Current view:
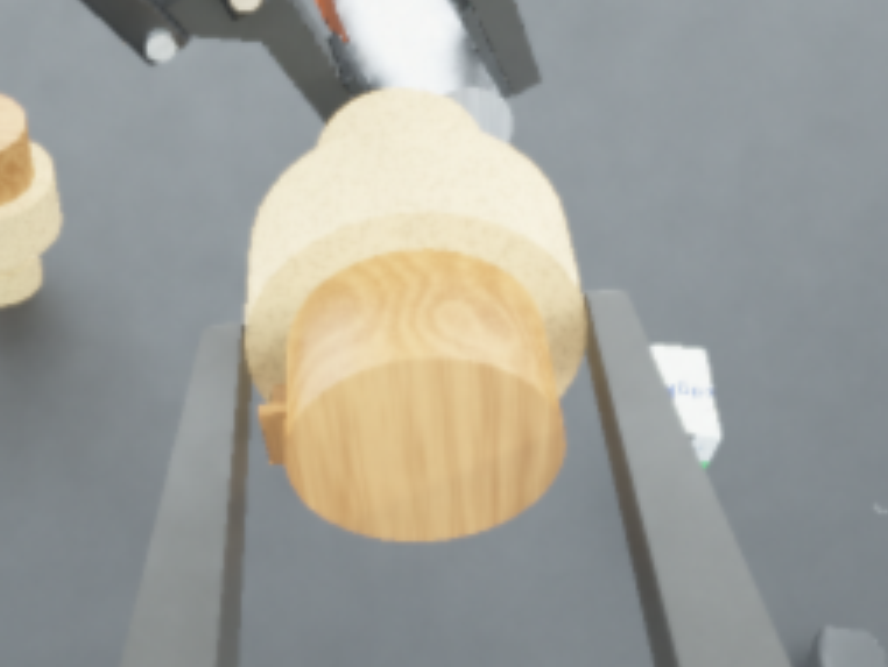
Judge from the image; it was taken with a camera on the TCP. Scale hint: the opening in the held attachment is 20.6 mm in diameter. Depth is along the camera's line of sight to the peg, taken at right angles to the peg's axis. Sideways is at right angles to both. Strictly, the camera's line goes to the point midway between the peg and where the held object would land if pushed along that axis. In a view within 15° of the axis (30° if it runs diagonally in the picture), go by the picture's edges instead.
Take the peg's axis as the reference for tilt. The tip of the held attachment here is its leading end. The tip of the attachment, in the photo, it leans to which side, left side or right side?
right
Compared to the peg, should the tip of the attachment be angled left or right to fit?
Left.
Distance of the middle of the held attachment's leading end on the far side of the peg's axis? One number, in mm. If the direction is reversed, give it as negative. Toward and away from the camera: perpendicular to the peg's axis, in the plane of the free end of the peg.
-8
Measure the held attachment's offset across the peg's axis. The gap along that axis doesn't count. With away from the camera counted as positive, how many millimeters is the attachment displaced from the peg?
-8 mm
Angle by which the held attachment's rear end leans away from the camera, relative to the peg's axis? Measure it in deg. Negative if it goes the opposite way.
-8
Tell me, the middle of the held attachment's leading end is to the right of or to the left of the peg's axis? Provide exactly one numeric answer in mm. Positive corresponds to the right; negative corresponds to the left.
-10
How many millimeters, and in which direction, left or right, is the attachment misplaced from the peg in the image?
10 mm, left
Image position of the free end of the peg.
[457, 138]
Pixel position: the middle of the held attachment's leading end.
[400, 162]
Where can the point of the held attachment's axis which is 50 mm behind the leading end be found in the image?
[418, 382]
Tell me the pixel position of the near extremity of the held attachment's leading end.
[367, 93]
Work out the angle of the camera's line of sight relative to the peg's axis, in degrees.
40°
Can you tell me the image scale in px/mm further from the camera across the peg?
4.5
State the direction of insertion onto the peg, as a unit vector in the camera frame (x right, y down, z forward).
[-0.25, -0.75, 0.61]
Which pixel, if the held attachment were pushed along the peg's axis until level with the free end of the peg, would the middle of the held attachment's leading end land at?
[386, 131]
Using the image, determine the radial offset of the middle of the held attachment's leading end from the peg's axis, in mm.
13 mm
